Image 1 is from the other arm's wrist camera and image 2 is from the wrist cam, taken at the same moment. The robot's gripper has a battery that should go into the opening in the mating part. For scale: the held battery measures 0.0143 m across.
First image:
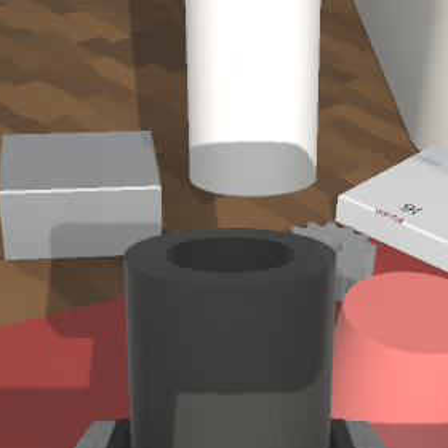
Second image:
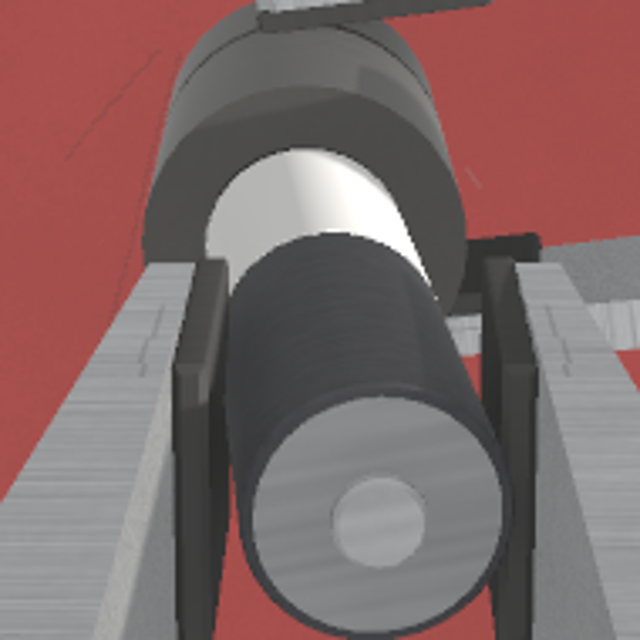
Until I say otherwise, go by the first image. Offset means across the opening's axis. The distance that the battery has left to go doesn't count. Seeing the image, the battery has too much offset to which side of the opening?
The right
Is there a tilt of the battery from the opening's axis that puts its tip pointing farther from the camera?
Yes
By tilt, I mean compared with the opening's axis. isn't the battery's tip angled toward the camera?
no
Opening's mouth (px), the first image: x=230, y=253
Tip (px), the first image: x=253, y=180
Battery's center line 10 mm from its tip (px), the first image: x=252, y=91
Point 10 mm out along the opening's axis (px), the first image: x=230, y=168
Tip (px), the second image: x=304, y=243
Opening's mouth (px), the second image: x=305, y=244
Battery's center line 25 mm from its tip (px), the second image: x=335, y=356
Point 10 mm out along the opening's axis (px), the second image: x=306, y=283
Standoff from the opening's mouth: 9 mm
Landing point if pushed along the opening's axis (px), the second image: x=304, y=211
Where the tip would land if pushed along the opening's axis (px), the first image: x=252, y=254
